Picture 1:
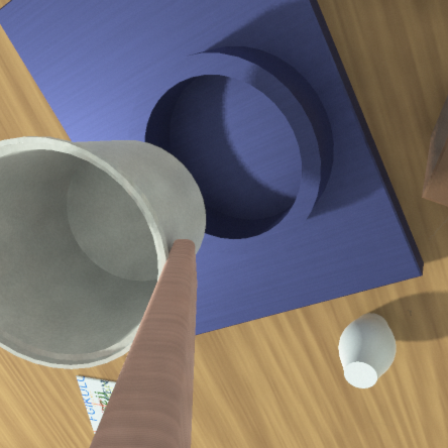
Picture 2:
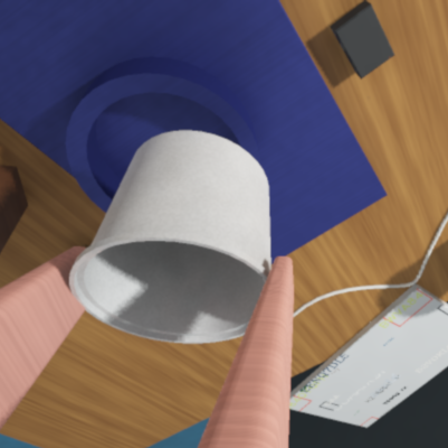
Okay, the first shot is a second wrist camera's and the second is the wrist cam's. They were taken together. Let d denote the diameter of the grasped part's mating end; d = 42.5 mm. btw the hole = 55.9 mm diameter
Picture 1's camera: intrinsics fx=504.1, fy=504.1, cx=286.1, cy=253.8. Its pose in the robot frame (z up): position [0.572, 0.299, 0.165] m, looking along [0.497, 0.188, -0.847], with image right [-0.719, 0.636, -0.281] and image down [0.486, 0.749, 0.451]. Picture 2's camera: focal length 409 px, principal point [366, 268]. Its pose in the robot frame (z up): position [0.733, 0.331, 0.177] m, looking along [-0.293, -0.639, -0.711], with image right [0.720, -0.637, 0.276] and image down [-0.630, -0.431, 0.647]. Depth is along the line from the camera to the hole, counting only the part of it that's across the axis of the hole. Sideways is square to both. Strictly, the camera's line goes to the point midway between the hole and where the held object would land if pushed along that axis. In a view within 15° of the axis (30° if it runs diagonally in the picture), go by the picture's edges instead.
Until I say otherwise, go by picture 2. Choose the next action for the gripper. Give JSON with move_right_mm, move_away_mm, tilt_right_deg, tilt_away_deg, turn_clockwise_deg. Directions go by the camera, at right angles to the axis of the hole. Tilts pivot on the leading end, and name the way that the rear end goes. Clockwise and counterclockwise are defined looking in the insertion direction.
{"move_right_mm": -10.9, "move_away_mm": 11.3, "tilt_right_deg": 6, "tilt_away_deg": -14, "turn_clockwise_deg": 0}

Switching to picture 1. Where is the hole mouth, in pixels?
[220, 163]

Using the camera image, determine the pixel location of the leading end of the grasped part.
[134, 214]

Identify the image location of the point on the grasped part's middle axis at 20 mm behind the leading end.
[103, 231]

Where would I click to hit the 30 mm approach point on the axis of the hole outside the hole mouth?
[178, 194]

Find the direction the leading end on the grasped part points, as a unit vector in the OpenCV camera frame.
[0.11, -0.29, 0.95]

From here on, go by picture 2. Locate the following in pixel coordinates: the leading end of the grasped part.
[203, 186]

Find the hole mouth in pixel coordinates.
[171, 166]

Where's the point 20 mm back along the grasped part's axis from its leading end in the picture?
[194, 230]

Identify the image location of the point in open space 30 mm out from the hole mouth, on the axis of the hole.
[165, 207]

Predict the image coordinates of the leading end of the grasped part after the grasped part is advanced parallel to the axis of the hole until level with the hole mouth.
[203, 144]

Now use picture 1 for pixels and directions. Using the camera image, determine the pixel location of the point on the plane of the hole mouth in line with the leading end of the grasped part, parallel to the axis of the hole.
[183, 179]

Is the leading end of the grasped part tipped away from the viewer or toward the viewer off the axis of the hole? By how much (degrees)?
15 degrees away
